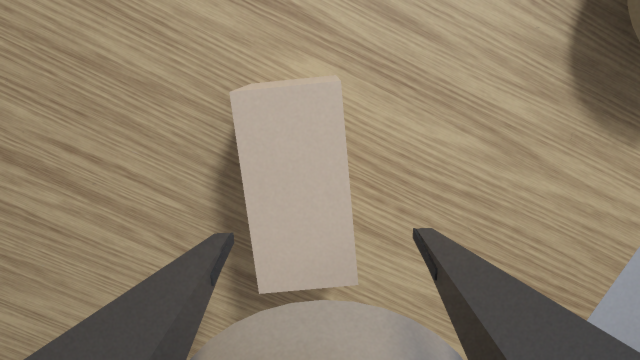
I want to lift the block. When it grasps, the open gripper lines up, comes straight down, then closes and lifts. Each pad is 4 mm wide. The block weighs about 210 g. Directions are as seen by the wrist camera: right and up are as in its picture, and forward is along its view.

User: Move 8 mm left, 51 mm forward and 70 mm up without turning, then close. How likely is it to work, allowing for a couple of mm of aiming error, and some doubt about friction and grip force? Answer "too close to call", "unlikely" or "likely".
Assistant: too close to call

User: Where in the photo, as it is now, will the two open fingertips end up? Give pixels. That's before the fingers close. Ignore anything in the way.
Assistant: (237, 81) and (375, 77)

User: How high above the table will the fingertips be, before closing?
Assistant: 14 mm
